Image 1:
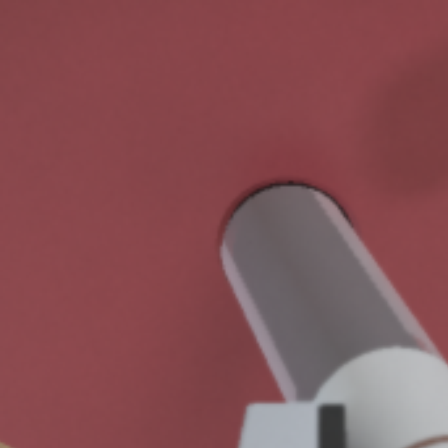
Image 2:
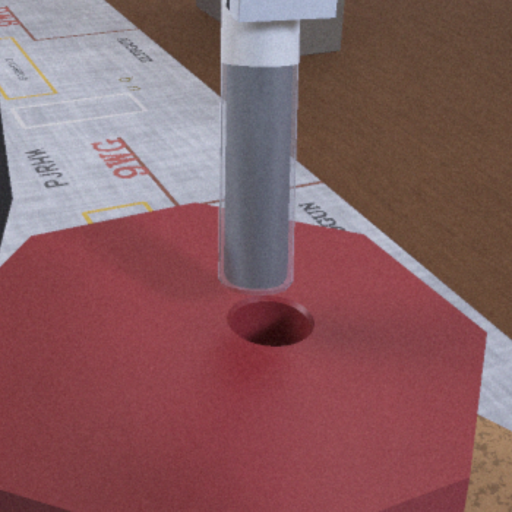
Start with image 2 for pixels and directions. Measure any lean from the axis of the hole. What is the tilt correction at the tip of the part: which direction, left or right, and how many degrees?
Left, 2°

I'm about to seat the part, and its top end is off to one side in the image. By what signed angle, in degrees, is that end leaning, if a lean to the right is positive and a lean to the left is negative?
-2°

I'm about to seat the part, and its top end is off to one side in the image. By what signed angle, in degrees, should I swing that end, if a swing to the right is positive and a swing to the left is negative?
2°

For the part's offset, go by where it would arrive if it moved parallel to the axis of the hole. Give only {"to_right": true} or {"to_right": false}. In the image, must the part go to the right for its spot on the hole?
{"to_right": true}

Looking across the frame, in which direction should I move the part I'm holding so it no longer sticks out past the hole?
To the right.

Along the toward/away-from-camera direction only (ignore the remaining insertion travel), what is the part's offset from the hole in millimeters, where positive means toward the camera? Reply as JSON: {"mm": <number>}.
{"mm": 1.3}

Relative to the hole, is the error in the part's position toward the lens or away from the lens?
Toward the lens

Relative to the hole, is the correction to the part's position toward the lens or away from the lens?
Away from the lens

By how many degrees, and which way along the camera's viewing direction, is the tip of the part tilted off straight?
13° toward the camera

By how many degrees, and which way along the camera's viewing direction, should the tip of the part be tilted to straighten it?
13° away from the camera
